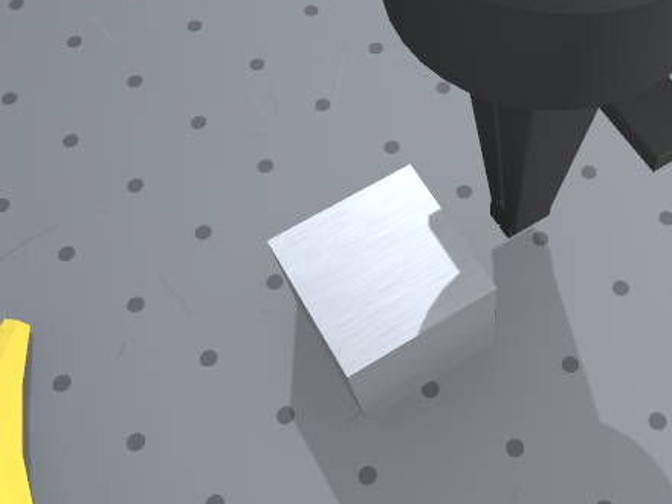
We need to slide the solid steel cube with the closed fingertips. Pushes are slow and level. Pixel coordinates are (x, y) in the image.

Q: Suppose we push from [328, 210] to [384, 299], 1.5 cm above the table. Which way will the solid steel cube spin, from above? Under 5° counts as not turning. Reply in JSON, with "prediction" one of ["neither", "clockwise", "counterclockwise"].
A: {"prediction": "neither"}
